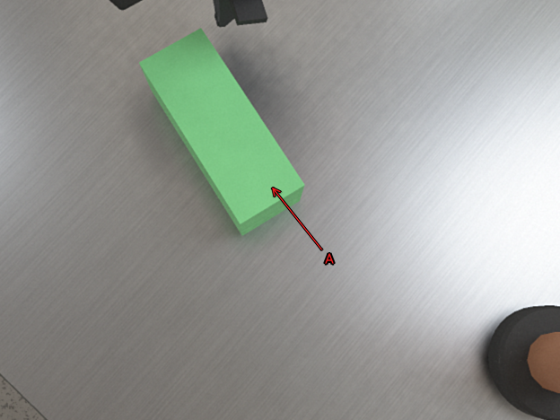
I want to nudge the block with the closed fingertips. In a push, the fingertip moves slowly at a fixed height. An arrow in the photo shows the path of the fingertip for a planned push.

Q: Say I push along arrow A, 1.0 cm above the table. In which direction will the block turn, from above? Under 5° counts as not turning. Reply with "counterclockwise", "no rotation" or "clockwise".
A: no rotation
